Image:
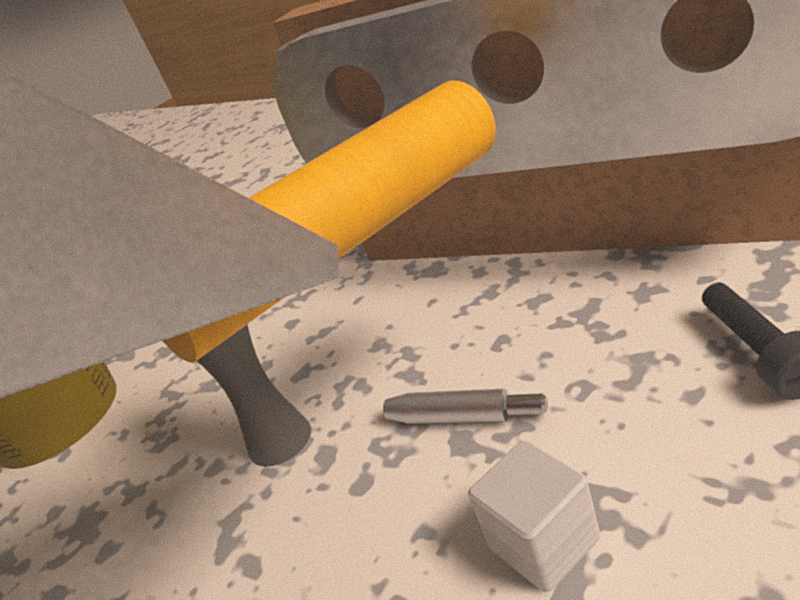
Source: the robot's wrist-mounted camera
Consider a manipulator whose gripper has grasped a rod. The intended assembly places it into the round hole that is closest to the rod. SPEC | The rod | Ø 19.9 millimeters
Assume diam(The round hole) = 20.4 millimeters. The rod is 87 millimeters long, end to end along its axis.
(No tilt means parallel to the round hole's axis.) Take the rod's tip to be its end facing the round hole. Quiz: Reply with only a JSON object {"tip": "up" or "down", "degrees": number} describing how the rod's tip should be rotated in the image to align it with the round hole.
{"tip": "down", "degrees": 3.2}
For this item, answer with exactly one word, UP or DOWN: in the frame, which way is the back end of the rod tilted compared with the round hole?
DOWN
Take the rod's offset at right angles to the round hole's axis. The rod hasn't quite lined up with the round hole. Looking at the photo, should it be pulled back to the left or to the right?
It should be pulled back to the right.
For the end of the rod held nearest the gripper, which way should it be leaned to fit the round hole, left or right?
right
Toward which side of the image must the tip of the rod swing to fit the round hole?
Left
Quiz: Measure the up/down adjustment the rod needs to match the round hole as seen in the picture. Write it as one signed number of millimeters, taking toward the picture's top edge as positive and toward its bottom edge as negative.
+1 mm
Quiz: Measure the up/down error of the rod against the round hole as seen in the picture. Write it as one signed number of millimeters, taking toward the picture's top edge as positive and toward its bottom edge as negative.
-1 mm
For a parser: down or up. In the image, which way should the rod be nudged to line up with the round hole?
up
